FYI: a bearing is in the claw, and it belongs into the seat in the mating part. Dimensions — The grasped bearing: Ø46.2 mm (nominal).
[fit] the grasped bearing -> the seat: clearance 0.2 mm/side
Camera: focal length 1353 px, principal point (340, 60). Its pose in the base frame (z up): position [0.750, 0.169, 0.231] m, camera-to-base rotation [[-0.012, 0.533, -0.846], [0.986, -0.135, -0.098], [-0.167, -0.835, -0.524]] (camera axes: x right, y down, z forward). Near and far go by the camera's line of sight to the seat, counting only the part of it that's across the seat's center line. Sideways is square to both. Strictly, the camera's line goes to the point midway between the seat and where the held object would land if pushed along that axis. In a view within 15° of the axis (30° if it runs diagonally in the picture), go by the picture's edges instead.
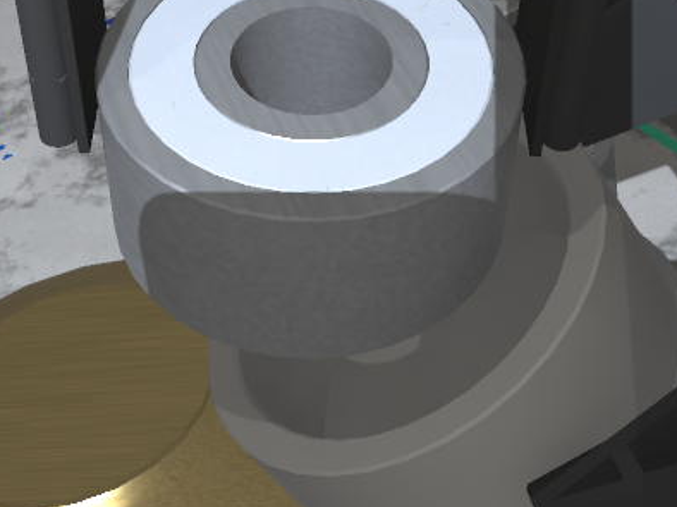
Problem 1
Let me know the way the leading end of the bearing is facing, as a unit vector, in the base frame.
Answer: [-0.16, -0.19, -0.97]
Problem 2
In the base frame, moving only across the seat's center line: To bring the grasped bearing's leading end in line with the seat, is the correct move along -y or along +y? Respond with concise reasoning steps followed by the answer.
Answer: Move right ≈ 2.2 mm, along [-0.41, 0.84, 0.36]
Move to the far side ≈ -1.1 mm, along [-0.91, -0.41, -0.08]
y: 2.2 × 0.84 + -1.1 × -0.41 = 2.3 mm
Answer: +y
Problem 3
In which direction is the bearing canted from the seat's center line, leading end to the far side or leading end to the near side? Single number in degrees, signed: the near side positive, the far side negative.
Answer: -20
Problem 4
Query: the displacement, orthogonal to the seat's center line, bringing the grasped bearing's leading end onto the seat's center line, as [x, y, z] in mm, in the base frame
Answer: [0.1, 2.3, 0.9]
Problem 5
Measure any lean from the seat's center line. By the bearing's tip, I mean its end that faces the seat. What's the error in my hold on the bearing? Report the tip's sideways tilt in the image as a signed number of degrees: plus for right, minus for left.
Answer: -26°
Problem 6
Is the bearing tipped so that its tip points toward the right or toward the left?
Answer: Its tip points toward the left.
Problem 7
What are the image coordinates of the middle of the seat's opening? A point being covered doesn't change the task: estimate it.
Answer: (393, 270)
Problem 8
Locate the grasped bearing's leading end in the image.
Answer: (310, 197)
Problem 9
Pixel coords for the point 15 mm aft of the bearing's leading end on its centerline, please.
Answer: (311, 105)
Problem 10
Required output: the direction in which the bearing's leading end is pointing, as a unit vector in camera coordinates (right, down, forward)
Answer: [-0.02, 0.75, 0.66]
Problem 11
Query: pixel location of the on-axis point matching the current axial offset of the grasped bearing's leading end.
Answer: (328, 189)
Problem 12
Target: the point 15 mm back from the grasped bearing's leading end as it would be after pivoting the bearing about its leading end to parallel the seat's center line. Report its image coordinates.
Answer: (240, 112)
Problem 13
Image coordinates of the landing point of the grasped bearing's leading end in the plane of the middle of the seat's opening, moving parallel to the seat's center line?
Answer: (376, 278)
